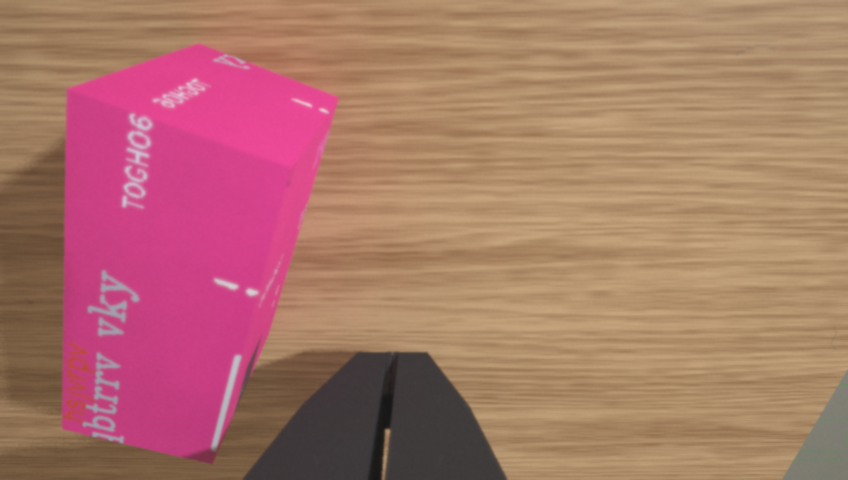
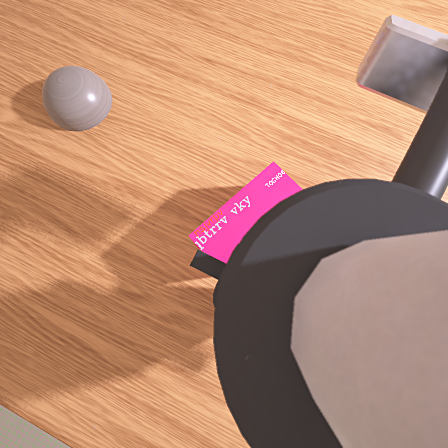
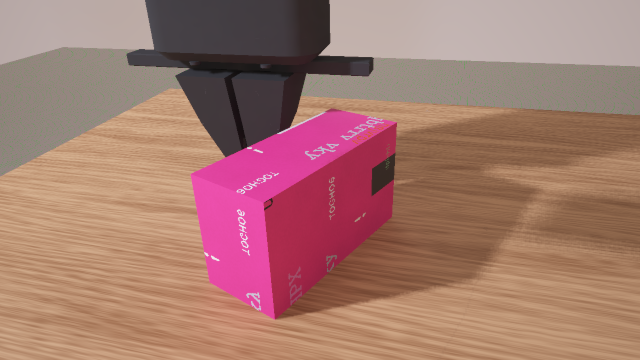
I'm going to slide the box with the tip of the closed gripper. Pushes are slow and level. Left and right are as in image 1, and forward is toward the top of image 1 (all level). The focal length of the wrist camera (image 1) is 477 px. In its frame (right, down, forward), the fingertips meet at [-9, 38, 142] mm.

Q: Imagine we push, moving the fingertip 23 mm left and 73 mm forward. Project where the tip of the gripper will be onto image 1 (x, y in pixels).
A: [280, 126]

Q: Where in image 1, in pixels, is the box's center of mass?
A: [205, 257]

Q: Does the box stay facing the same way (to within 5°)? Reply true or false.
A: false

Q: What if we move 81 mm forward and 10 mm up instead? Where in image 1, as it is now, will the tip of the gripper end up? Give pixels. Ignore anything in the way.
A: [377, 103]
